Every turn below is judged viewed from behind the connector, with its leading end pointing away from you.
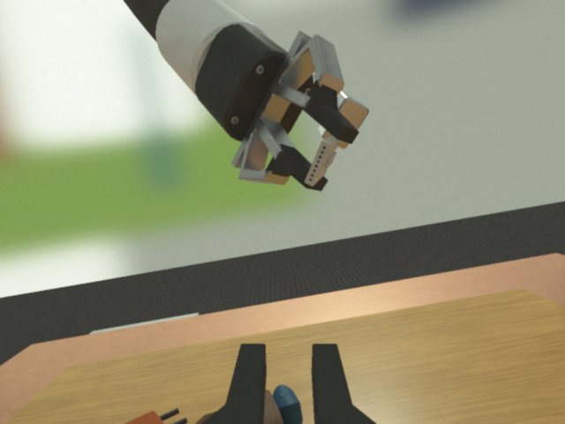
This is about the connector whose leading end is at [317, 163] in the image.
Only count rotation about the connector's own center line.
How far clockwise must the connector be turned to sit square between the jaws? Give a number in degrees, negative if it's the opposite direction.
-8
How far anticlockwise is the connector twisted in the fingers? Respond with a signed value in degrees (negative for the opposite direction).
-8
